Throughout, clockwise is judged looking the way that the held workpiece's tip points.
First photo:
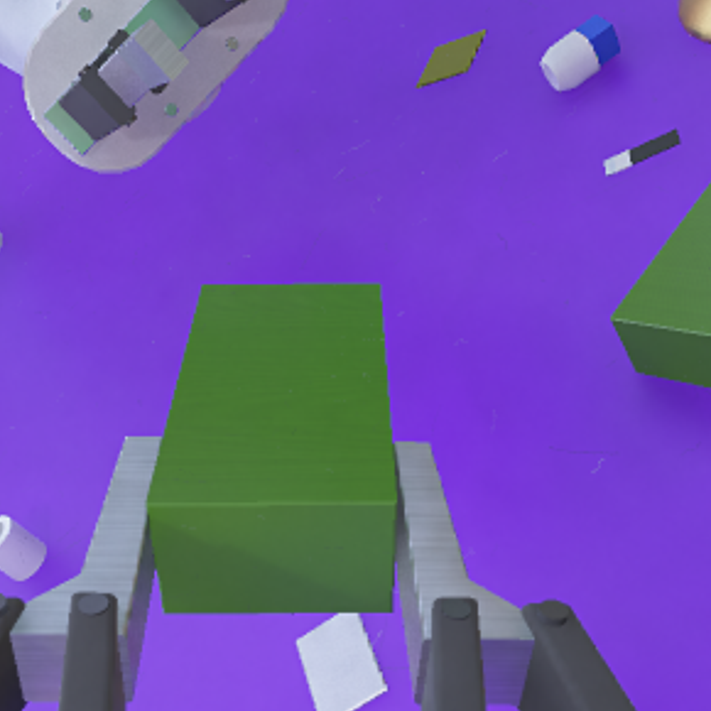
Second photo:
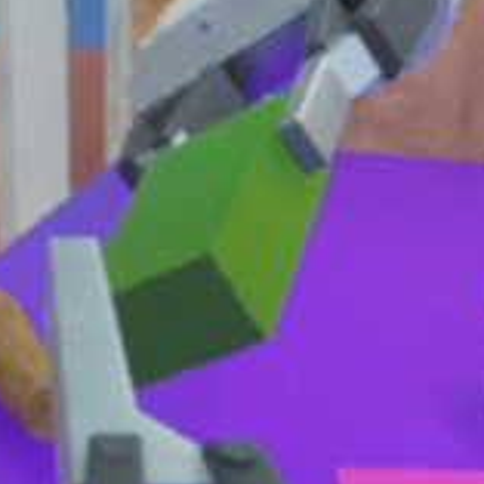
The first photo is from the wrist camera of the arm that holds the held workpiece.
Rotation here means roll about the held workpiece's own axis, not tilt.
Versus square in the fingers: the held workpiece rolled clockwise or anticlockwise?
Anticlockwise
